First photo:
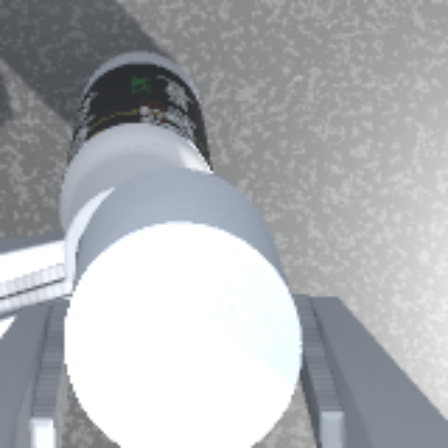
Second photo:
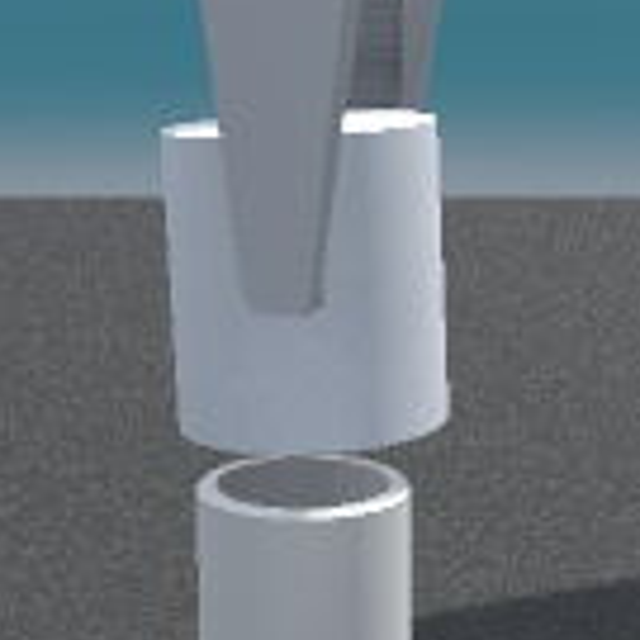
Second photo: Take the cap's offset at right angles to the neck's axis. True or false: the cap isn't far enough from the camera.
False

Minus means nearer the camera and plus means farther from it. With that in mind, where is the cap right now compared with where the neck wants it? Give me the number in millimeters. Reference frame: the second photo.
+5 mm

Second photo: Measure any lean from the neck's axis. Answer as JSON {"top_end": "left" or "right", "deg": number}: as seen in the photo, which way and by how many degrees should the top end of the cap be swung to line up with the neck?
{"top_end": "right", "deg": 2.5}

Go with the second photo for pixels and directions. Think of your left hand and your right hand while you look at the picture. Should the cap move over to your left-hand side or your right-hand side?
It should move over to the left-hand side.

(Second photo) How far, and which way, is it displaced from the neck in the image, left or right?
1 mm right

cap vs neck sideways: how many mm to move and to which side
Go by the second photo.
1 mm, left
